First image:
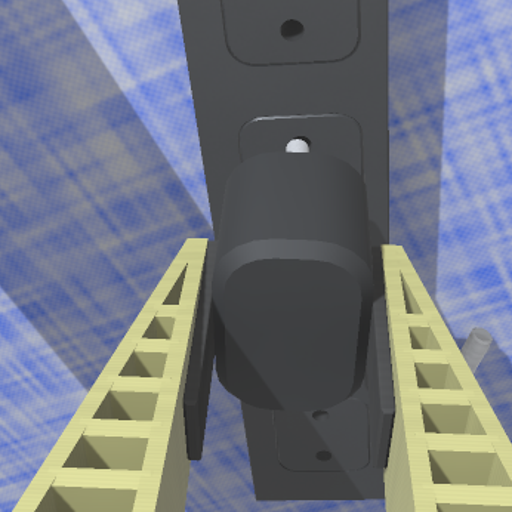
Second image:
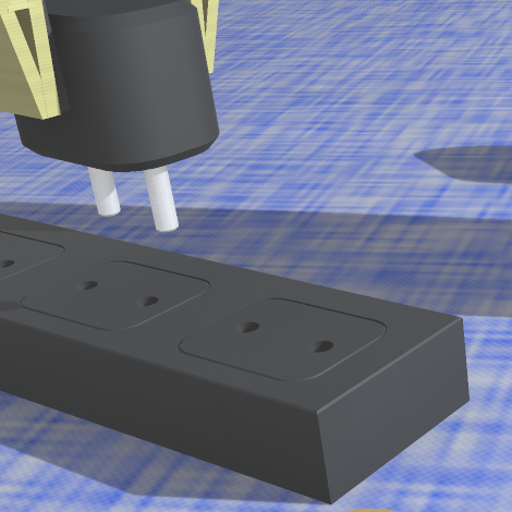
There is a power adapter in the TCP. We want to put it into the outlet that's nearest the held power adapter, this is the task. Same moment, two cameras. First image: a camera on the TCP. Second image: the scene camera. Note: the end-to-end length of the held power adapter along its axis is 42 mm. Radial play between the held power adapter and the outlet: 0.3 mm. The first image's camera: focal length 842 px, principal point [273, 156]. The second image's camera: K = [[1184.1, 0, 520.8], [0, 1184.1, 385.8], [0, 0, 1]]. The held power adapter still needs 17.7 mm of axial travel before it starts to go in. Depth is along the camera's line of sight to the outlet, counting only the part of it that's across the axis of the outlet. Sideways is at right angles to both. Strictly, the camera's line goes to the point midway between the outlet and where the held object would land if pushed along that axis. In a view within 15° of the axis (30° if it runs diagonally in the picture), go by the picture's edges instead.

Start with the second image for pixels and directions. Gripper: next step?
Twist the power adapter 5° counterclockwise, as seen from its rear end. Shift the power adapter 0.75 cm left and 0.92 cm away from the camera. Then guide it straight in.
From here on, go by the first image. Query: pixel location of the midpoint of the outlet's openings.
[303, 178]
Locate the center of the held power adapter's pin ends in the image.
[296, 184]
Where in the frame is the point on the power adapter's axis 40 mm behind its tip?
[291, 329]
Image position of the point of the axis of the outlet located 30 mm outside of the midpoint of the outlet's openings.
[301, 267]
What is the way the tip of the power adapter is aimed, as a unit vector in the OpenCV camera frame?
[0.04, -0.58, 0.81]
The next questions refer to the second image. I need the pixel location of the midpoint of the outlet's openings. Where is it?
[115, 293]
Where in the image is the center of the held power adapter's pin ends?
[138, 221]
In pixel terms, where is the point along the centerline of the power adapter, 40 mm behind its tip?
[92, 14]
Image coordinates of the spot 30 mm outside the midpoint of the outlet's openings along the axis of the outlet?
[83, 155]
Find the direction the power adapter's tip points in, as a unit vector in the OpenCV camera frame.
[0.06, 0.88, 0.46]
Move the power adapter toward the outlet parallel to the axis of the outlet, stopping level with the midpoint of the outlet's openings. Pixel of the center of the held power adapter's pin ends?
[155, 302]
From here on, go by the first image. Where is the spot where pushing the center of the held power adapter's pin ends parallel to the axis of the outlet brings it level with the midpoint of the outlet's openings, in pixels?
[297, 136]
